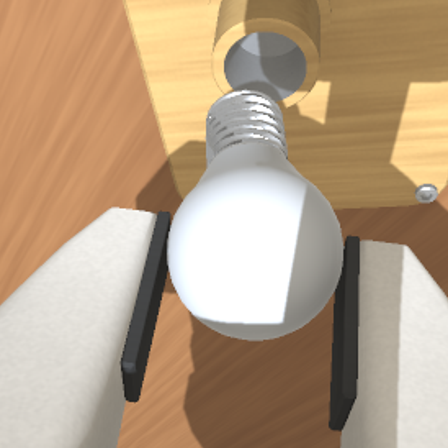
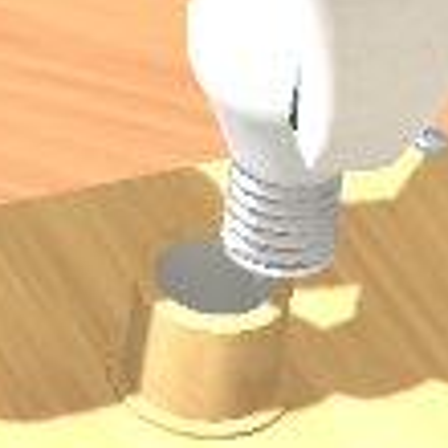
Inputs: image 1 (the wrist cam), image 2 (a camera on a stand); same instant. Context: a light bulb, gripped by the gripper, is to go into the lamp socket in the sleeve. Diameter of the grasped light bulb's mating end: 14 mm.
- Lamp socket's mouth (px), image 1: [265, 68]
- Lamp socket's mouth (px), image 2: [214, 275]
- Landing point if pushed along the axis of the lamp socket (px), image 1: [246, 96]
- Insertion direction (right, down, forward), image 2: [-0.04, 0.84, 0.54]
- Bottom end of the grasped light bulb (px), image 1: [243, 119]
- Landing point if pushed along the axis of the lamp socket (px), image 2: [271, 288]
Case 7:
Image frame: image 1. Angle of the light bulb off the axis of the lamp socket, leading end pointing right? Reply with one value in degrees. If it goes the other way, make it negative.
-7
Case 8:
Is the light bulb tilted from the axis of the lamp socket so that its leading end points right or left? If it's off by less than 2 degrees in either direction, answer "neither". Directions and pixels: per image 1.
Left
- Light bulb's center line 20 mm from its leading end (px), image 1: [250, 202]
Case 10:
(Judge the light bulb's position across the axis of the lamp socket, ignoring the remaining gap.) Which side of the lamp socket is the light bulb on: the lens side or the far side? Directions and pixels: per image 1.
the far side
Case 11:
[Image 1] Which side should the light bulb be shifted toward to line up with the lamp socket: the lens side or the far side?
the lens side
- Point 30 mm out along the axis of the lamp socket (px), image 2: [242, 81]
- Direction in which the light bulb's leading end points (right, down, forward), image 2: [-0.03, 0.90, 0.44]
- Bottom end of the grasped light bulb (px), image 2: [277, 248]
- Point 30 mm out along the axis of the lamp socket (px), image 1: [255, 191]
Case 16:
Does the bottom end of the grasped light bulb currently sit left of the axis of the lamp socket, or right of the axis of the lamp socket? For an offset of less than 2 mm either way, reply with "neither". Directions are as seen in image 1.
Left
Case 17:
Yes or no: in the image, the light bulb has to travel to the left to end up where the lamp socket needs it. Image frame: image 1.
No
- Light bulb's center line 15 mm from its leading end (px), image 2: [288, 142]
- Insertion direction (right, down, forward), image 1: [0.08, -0.80, 0.60]
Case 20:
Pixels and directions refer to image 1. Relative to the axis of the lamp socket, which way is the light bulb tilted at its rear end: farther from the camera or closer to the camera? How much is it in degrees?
0 degrees
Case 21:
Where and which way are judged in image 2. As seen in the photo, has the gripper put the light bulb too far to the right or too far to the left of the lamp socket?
It has put it too far to the right.
